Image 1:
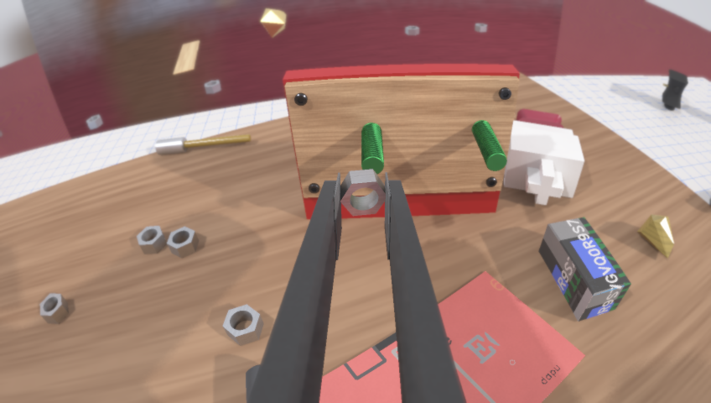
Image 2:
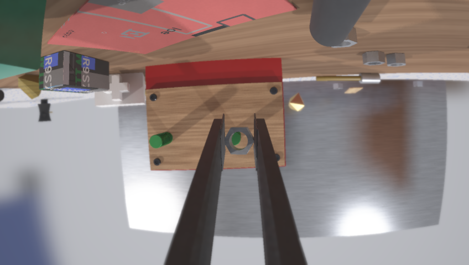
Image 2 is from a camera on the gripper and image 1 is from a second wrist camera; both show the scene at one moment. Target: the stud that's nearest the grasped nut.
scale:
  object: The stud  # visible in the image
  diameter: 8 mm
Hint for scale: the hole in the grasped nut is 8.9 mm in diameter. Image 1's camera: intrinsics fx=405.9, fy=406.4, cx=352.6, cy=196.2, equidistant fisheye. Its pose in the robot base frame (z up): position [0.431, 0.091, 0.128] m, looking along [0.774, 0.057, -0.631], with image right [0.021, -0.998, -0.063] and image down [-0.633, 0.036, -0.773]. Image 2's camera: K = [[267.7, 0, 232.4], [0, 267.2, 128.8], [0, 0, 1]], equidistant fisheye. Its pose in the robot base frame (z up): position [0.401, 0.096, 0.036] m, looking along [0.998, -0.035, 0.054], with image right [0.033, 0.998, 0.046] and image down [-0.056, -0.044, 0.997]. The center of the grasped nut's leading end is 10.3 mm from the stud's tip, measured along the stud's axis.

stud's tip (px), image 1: (372, 166)
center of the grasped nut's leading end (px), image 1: (361, 185)
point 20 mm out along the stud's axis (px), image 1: (373, 204)
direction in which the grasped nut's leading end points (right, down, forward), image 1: [-0.11, -0.62, 0.77]
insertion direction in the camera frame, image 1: [0.02, -0.63, 0.77]
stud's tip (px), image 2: (233, 138)
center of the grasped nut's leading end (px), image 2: (240, 139)
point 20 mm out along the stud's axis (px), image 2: (232, 142)
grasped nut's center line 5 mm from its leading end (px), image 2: (239, 140)
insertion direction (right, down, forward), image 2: [0.03, -0.06, 1.00]
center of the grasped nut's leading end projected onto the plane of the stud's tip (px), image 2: (240, 137)
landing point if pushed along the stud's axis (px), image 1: (361, 167)
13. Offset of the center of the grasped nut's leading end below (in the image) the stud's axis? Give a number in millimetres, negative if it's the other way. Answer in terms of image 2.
-0.4
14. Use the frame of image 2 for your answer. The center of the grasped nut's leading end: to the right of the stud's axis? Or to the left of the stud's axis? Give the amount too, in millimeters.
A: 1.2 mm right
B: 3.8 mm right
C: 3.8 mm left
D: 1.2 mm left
B
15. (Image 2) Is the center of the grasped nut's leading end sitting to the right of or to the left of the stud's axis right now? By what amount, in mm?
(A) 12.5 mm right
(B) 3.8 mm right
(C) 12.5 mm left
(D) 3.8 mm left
B
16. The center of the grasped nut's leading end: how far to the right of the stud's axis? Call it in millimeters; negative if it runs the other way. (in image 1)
-3.8
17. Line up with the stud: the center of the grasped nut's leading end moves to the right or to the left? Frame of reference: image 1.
right
